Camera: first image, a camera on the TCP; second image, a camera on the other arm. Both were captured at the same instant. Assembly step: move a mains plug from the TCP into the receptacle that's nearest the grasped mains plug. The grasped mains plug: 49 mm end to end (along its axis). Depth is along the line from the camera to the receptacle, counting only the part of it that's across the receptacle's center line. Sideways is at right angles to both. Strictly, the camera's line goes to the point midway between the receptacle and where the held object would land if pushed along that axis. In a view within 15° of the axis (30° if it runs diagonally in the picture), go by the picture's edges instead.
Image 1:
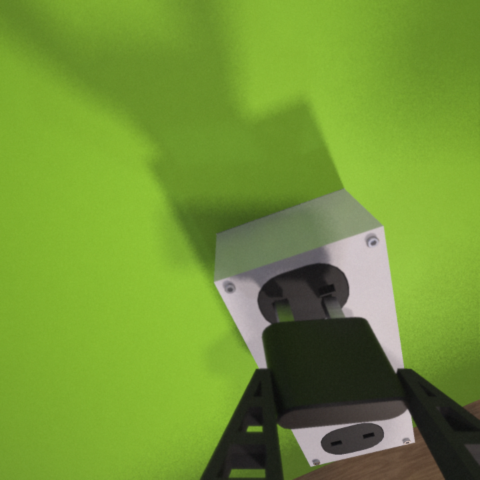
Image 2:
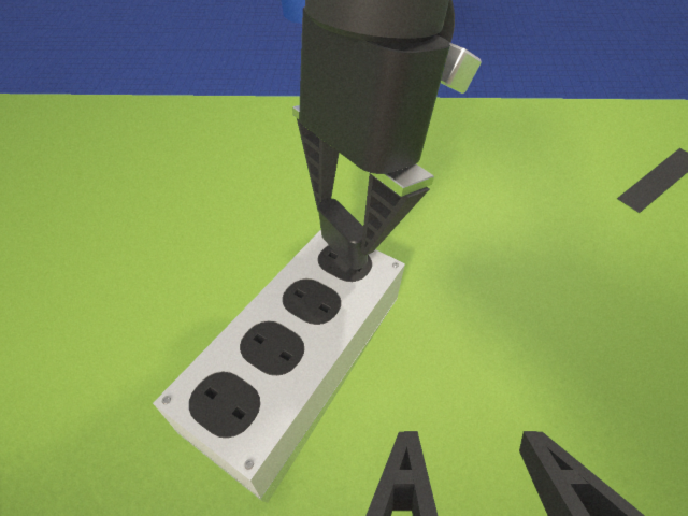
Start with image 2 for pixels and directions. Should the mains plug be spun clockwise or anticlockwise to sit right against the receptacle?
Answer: anticlockwise
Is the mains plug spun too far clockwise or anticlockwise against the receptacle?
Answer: clockwise
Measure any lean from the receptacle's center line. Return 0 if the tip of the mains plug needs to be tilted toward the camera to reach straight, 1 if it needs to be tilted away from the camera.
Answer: 0
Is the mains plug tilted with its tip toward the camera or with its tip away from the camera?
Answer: It's tilted 7° with its tip away from the camera.
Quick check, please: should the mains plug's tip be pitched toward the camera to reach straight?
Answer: Yes
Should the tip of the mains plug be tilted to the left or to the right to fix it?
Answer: The tip should be tilted to the left.
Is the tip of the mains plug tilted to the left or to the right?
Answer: The tip is tilted to the right.
